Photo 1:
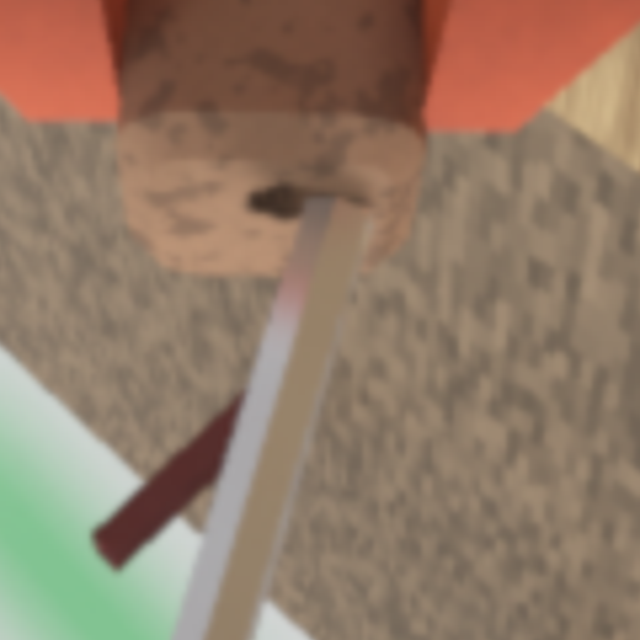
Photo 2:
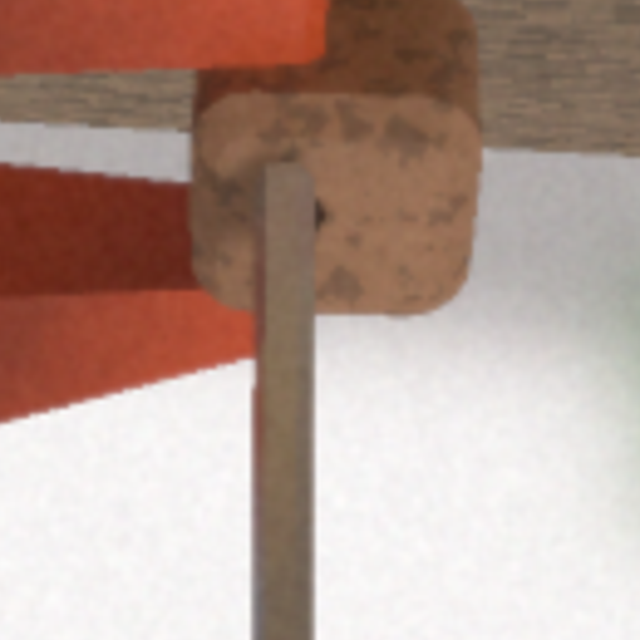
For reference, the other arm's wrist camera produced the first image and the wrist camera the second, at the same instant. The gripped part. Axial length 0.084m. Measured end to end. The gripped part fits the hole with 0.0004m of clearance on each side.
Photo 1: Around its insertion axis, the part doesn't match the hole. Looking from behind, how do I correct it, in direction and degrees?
Clockwise by 8°
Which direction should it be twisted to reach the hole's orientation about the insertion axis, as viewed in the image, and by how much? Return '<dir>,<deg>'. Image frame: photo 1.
clockwise,8
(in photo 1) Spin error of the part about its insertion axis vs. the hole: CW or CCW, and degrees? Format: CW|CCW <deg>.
CCW 8
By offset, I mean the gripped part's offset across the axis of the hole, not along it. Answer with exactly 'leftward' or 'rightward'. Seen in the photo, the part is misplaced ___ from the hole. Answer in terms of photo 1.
rightward
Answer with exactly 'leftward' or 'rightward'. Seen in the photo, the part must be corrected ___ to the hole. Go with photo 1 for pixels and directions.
leftward
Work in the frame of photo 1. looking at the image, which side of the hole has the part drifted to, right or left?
right
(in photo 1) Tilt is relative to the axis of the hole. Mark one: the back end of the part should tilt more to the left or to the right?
right
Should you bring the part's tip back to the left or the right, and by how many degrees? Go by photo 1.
The left, 15°
